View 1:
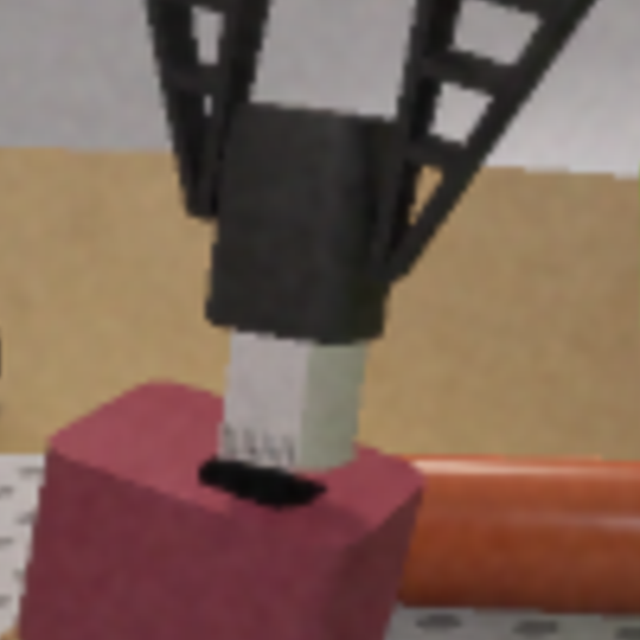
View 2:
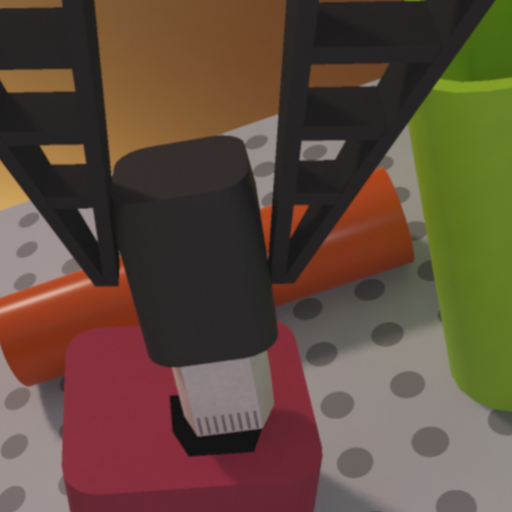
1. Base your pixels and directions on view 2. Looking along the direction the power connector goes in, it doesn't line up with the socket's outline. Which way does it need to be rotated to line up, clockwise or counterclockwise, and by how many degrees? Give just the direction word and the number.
counterclockwise 4

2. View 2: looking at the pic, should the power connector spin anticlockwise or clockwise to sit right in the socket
anticlockwise

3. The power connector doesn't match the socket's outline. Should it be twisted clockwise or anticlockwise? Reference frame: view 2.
anticlockwise

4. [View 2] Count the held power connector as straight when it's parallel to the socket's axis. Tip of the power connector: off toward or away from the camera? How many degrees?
Toward, 7°

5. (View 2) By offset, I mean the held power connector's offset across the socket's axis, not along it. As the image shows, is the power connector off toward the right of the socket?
Yes

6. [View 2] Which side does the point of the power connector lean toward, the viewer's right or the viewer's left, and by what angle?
The viewer's right, 10°
